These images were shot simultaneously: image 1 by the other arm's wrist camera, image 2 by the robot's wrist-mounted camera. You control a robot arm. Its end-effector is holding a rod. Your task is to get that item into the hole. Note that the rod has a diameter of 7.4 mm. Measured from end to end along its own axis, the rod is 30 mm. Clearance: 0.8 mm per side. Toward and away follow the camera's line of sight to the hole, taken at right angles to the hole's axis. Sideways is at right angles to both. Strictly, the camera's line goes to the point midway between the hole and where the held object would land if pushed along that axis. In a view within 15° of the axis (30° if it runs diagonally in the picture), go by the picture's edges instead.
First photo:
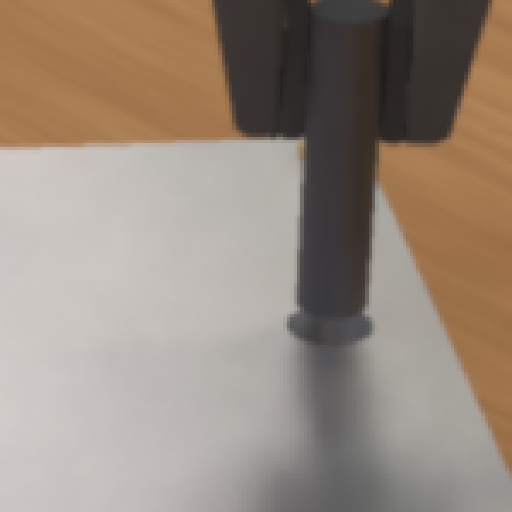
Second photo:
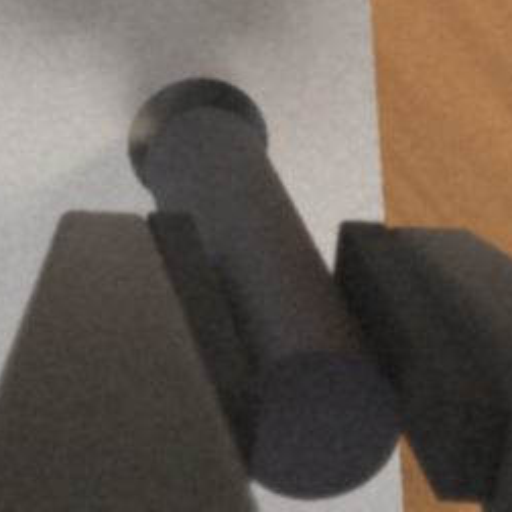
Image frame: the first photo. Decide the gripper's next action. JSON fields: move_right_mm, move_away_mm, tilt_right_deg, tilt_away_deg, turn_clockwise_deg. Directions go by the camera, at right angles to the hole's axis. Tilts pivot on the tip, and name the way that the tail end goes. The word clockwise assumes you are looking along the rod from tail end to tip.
{"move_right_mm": 0.0, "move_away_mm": 0.2, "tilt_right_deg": 0, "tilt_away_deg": 0, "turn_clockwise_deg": 0}
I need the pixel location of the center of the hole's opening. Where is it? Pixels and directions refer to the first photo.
(330, 325)
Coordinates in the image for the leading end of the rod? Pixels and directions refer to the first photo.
(331, 302)
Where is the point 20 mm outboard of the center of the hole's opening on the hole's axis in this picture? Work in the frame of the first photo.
(341, 136)
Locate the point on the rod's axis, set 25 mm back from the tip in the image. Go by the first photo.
(346, 59)
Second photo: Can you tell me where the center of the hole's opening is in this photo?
(197, 144)
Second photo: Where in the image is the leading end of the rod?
(204, 162)
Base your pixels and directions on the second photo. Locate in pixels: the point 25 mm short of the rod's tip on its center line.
(290, 367)
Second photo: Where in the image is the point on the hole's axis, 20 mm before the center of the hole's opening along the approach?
(258, 287)
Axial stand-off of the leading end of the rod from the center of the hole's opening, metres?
0.0026 m
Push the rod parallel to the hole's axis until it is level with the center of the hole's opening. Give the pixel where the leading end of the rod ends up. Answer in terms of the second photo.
(197, 147)
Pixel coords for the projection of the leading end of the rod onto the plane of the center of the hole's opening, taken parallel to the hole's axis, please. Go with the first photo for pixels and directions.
(330, 326)
